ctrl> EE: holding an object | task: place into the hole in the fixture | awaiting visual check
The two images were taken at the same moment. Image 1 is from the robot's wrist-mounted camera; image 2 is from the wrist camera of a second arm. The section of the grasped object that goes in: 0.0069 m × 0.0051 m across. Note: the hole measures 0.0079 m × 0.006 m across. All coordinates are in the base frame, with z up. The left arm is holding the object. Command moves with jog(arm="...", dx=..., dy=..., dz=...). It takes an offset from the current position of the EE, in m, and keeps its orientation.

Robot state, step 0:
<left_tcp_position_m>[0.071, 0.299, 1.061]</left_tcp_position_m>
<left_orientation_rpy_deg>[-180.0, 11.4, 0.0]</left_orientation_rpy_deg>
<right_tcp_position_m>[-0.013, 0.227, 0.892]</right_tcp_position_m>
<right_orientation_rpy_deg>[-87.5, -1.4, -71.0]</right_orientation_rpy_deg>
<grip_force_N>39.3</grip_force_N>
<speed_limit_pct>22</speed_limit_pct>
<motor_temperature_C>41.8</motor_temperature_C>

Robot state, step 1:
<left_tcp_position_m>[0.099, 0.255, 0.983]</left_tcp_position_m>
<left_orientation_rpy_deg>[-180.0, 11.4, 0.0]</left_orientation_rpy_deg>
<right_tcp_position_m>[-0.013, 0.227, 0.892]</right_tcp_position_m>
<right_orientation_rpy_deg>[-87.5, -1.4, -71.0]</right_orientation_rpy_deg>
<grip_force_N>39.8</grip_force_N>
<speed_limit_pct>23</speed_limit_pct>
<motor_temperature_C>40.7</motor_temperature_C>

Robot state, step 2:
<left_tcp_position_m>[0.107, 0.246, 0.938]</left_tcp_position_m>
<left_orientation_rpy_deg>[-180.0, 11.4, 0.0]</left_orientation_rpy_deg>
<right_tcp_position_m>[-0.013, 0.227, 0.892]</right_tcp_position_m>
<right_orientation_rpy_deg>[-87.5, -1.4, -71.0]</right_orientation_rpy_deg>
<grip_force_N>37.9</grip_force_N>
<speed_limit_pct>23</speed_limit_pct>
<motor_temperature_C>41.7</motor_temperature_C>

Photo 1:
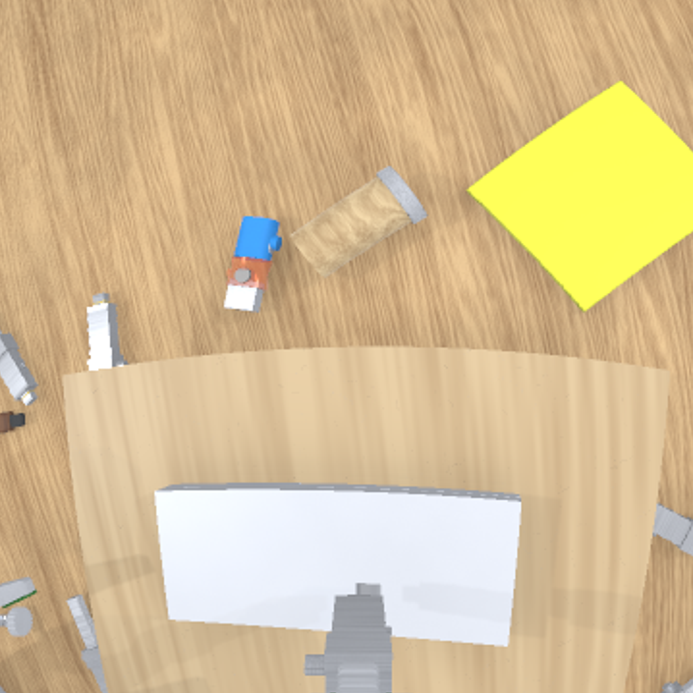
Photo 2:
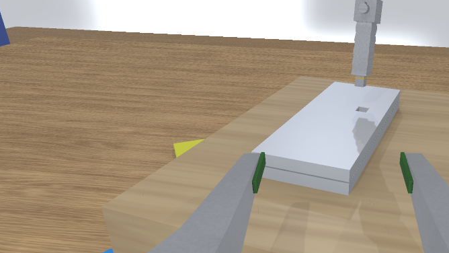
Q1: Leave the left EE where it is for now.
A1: jog(arm="left", dx=0.000, dy=0.000, dz=0.000)
